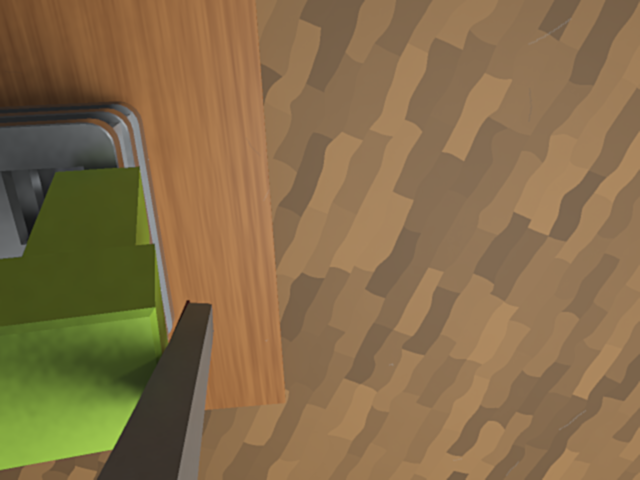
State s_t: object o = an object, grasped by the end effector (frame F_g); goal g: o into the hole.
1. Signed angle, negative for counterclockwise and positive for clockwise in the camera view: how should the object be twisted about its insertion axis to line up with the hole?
-3°
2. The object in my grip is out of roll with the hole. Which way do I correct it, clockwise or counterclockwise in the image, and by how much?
Counterclockwise, by 3°.
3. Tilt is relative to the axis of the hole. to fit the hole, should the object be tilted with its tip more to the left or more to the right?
right
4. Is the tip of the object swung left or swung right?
It's swung left.
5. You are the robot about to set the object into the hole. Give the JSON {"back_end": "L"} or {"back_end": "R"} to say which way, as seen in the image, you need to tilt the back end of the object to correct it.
{"back_end": "L"}
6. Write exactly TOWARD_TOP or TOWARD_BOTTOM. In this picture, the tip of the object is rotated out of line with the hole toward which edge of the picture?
TOWARD_TOP
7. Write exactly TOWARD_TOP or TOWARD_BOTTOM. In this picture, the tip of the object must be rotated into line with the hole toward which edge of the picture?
TOWARD_BOTTOM
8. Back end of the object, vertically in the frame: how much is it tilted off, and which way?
6°, down
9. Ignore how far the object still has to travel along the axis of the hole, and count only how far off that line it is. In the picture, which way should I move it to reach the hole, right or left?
left
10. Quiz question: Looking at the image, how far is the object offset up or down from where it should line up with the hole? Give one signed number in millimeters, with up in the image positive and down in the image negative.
+1.5 mm
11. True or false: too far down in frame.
False
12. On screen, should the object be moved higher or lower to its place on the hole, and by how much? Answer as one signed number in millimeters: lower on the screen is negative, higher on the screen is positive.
-1.5 mm
